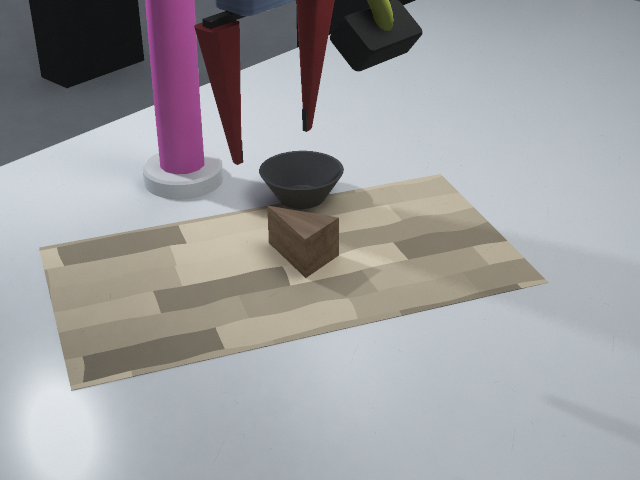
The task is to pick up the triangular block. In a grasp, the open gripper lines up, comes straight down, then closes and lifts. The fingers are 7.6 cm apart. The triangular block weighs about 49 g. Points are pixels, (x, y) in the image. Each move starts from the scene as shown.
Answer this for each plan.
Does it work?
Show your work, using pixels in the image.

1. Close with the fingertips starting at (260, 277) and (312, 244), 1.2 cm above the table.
Way in: a finger hits the triangular block at (313, 217).
Answer: No.

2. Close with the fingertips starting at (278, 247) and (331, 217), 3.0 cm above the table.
Way in: clear.
The fingers overlap it by 1.4 cm from their tips.
Width at the pads: 3.6 cm
Once gripped, the pads press on it about 20° from head-on.
Weight: about 49 g
Center of mass: (303, 239), 0.1 cm horizontally from the middle of where it's gripped
The pads can hold that.
Answer: Yes.

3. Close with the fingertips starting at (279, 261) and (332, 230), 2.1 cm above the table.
Way in: clear.
The fingers overlap it by 2.3 cm from their tips.
Width at the pads: 4.2 cm
Once gripped, the pads press on it about 20° from head-on.
Weight: about 49 g
Center of mass: (303, 239), 0.9 cm horizontally from the middle of where it's gripped
The pads can hold that.
Answer: Yes.

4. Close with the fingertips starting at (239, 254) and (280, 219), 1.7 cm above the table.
Way in: clear.
The fingers overlap it by 2.7 cm from their tips.
Width at the pads: 0.1 cm
Once gripped, the pads press on it about 20° from head-on.
Weight: about 49 g
Center of mass: (303, 239), 4.5 cm horizontally from the middle of where it's gripped
The pads can hold that.
Answer: Yes.

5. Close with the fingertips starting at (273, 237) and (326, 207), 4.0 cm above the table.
Way in: clear.
The fingers overlap it by 0.4 cm from their tips.
Width at the pads: 3.2 cm
Once gripped, the pads press on it about 20° from head-on.
Weight: about 49 g
Center of mass: (303, 239), 0.4 cm horizontally from the middle of where it's gripped
The pads can hold that.
Answer: Yes.

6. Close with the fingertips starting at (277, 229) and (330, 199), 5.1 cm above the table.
Way in: clear.
Between the pads: nothing. They close 0.7 cm short of it.
Answer: No.
